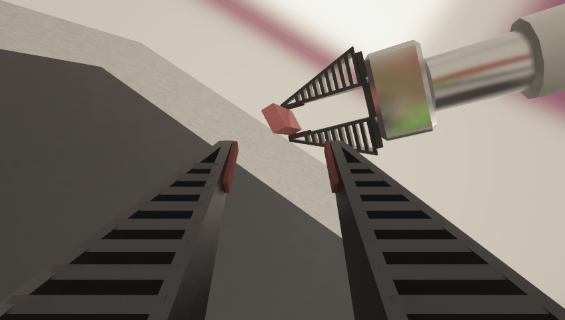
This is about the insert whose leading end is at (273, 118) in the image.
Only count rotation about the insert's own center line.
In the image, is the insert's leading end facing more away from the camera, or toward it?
toward
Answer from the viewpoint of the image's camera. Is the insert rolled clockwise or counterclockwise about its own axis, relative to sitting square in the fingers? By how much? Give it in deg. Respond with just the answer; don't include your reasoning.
counterclockwise, 16°
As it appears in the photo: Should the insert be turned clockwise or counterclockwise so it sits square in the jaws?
clockwise
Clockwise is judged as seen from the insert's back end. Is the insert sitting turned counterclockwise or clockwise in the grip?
clockwise
